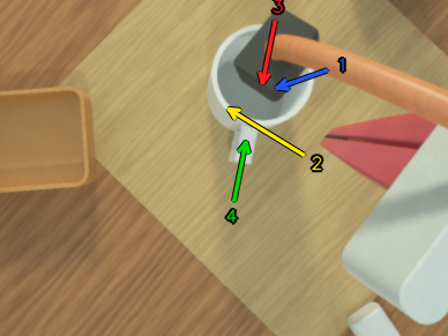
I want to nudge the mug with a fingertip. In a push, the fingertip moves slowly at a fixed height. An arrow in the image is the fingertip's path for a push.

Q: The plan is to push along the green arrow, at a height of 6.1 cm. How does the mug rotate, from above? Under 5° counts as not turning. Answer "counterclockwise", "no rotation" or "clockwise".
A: no rotation
